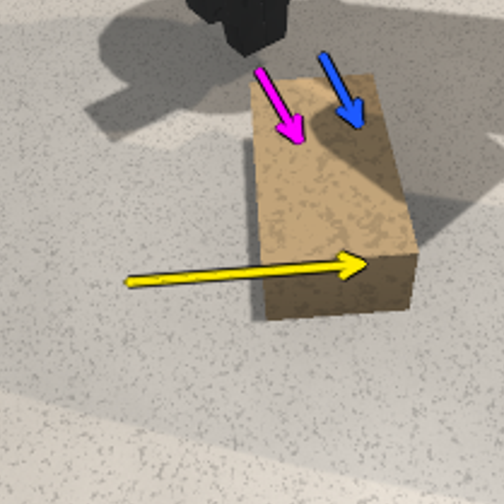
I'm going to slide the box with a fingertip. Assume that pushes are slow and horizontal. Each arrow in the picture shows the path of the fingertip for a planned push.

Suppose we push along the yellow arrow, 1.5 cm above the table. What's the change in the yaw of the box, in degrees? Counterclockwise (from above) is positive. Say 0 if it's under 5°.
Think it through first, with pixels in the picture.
The push goes from [129, 282] to [361, 264].
In the picture, it goes mostly right.
The center of mass is at [323, 187].
The push's line passes below the center of mass.
Pushing right, below the center of mass, turns it counterclockwise.
Answer: 43
